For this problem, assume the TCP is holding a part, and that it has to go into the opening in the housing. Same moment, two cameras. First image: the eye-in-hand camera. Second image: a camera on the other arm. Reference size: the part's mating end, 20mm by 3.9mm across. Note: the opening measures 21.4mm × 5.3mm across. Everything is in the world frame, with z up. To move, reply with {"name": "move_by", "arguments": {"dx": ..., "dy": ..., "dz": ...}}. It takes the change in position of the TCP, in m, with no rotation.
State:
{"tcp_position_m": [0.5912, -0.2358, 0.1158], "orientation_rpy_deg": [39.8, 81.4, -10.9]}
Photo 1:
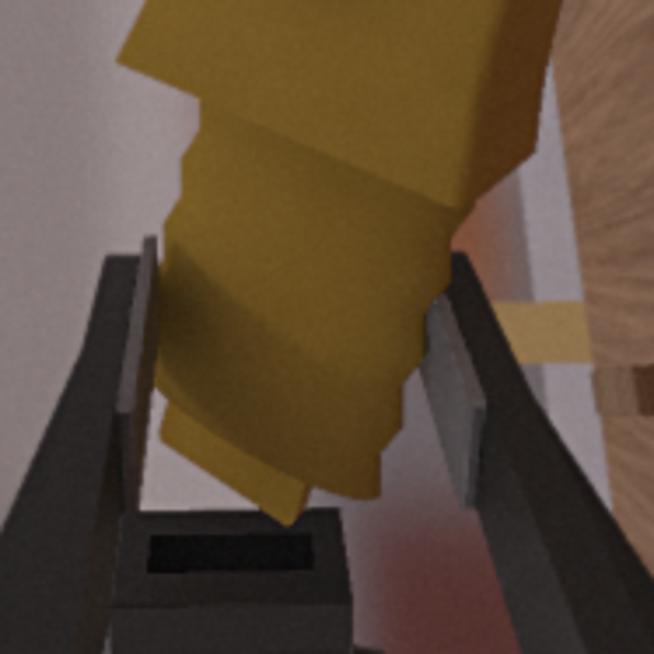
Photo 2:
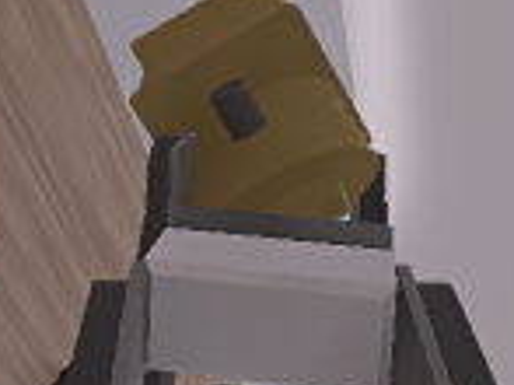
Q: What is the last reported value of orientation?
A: [39.8, 81.4, -10.9]
